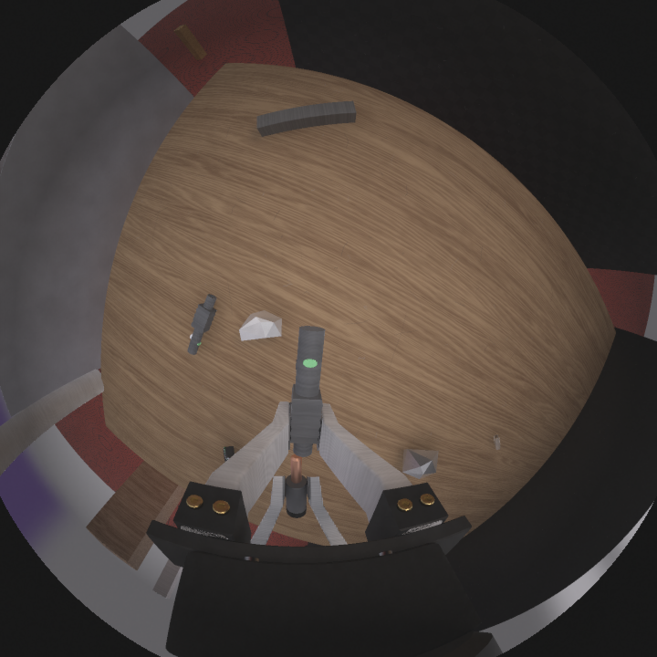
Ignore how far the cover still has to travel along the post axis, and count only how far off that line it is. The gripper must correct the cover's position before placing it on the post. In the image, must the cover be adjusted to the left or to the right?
To the left

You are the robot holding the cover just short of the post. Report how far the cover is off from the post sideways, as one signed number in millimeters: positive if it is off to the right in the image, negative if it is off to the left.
+3.5 mm

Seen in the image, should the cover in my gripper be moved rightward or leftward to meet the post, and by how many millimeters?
Leftward, 3.5 mm
